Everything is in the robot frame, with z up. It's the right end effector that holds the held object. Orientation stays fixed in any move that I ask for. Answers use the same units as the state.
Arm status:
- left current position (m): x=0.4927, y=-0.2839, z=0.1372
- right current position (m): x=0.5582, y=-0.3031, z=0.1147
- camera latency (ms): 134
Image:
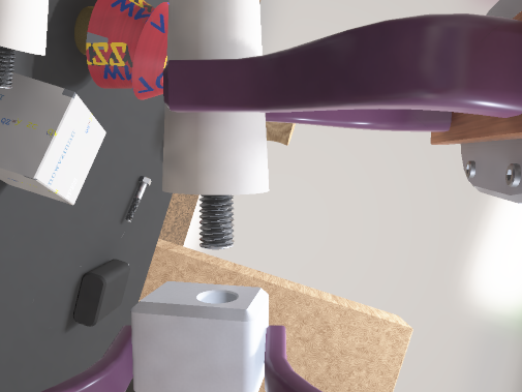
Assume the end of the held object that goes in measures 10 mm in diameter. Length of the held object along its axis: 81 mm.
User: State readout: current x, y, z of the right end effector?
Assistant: x=0.5582, y=-0.3031, z=0.1147
